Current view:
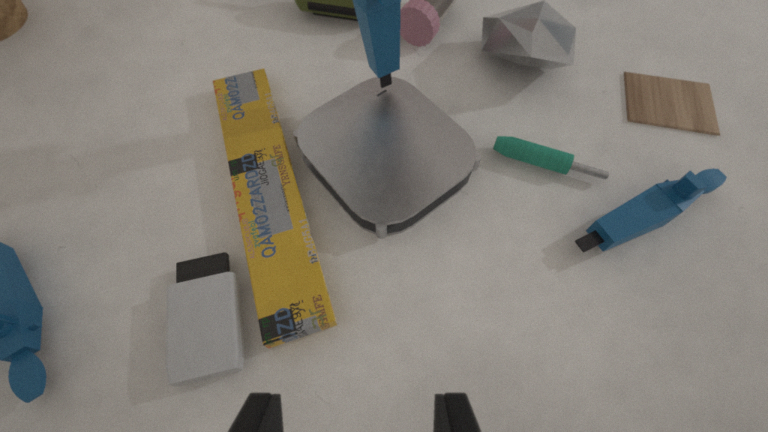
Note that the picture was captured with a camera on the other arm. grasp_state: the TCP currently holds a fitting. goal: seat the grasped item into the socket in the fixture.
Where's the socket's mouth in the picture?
[381, 93]
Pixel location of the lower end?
[386, 85]
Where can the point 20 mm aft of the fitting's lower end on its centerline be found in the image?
[382, 51]
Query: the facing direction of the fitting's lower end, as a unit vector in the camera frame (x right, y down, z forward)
[0.10, 0.51, 0.85]
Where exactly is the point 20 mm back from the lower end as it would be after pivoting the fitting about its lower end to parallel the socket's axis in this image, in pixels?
[386, 53]
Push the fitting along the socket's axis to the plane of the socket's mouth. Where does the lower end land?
[386, 90]
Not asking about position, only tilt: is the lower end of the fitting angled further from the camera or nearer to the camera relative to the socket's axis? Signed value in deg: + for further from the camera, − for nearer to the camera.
-3
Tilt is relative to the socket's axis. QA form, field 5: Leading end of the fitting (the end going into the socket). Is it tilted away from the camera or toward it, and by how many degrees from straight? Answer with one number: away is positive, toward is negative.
-3°
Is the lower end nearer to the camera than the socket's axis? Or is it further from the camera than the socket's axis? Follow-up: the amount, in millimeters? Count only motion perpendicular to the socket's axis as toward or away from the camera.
Further, 2.0 mm
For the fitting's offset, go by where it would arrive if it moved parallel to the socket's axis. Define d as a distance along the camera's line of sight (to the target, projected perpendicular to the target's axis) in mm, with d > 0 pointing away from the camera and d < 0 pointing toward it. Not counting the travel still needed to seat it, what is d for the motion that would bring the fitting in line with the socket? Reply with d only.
-2.0
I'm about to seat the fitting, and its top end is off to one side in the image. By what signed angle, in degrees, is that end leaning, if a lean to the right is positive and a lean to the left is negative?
-5°
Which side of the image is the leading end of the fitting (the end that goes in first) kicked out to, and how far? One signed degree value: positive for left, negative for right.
-5°
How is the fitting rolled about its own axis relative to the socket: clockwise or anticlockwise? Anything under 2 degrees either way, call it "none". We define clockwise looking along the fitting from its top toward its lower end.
Clockwise
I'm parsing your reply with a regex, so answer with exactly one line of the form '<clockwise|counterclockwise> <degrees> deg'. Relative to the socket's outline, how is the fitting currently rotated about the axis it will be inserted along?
clockwise 11 deg
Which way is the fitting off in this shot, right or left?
It's off to the right.
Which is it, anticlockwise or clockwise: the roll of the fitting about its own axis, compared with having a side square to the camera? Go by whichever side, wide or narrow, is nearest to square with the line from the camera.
Anticlockwise
